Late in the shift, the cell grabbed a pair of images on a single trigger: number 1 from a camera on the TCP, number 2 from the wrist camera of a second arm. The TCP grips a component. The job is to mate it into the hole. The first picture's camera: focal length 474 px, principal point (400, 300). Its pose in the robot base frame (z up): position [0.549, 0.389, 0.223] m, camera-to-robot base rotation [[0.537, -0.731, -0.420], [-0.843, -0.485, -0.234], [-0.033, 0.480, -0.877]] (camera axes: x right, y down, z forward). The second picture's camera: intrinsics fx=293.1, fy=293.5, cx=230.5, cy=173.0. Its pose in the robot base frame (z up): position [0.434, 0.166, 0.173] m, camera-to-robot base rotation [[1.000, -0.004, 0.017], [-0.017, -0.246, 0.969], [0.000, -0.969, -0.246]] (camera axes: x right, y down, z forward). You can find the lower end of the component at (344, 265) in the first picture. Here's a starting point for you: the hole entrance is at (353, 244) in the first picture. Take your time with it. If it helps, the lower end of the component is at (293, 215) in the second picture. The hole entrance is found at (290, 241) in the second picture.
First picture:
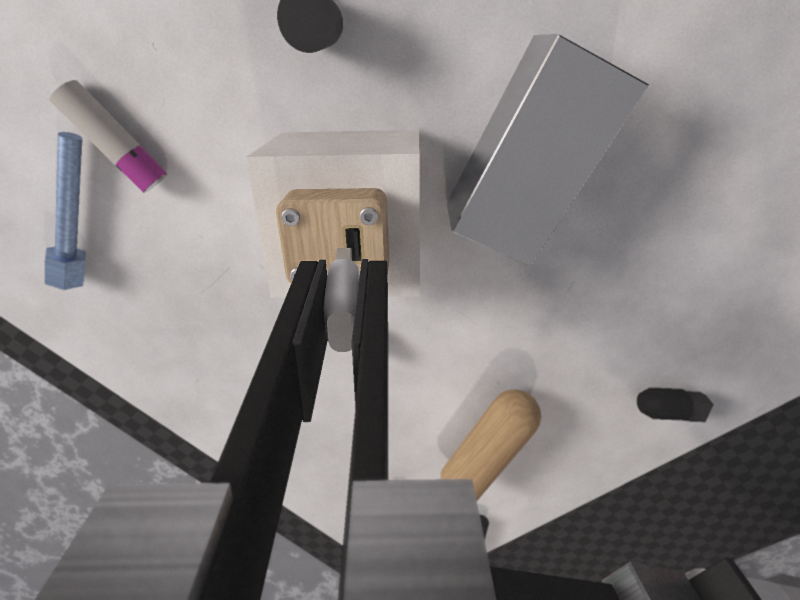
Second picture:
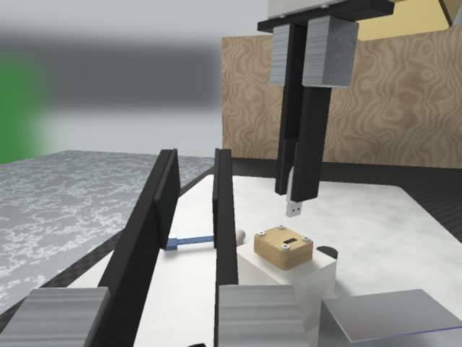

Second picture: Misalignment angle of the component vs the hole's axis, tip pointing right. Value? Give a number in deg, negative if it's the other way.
-4.7
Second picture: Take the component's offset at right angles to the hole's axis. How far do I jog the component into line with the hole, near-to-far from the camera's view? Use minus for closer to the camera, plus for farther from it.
-1.3 mm
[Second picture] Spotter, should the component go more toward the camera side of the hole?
Yes
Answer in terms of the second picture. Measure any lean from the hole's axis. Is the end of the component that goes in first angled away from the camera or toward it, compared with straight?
away
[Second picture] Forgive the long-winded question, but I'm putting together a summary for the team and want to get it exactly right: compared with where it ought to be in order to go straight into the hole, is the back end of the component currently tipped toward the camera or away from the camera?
Toward
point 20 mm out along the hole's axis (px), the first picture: (346, 268)
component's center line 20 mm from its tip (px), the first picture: (343, 295)
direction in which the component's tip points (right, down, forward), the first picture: [-0.08, -0.48, 0.87]
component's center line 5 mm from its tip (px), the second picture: (293, 209)
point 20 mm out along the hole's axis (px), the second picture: (291, 217)
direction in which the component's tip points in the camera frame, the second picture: [-0.06, 0.94, 0.34]
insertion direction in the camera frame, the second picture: [0.00, 0.97, 0.25]
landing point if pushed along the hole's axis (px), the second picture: (291, 240)
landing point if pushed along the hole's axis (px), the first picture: (352, 240)
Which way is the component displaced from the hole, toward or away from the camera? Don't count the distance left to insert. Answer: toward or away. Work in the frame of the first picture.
toward
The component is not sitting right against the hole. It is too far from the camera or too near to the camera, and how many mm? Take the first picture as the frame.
Too near to the camera, by 1.5 mm.
